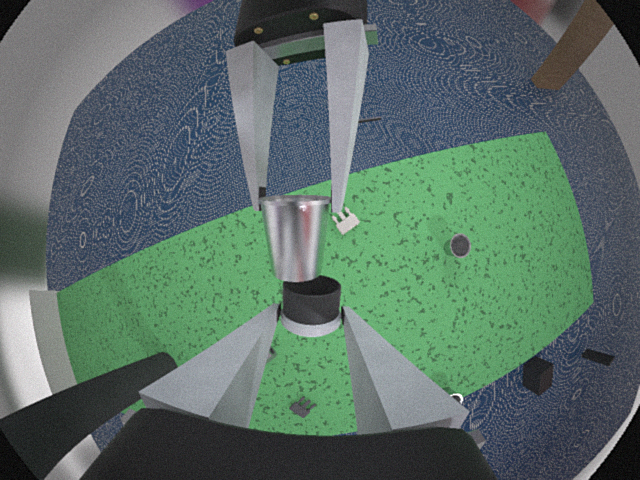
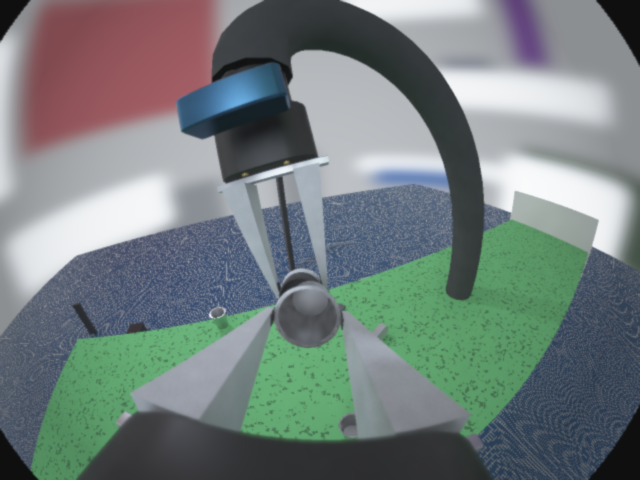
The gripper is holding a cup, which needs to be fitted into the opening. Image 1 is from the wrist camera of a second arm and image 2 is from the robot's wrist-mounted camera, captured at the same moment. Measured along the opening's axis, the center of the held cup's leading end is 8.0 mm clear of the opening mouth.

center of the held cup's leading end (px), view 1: [296, 270]
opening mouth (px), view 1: [312, 284]
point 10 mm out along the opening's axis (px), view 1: [312, 268]
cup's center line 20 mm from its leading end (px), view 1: [295, 238]
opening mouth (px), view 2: [299, 297]
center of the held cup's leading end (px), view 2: [310, 299]
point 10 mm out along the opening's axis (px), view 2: [298, 302]
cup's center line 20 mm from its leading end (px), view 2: [309, 306]
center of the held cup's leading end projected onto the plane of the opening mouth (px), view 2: [310, 295]
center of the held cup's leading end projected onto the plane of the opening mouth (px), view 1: [296, 283]

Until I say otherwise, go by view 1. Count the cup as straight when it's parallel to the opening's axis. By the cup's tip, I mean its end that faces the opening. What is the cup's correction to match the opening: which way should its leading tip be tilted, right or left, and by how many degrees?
Left, 2 degrees

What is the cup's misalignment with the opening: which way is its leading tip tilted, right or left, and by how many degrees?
Right, 2 degrees

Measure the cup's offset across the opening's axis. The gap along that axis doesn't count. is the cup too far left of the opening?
yes

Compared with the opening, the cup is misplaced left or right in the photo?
Left

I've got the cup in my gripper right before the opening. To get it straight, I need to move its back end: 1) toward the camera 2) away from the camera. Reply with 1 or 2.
2
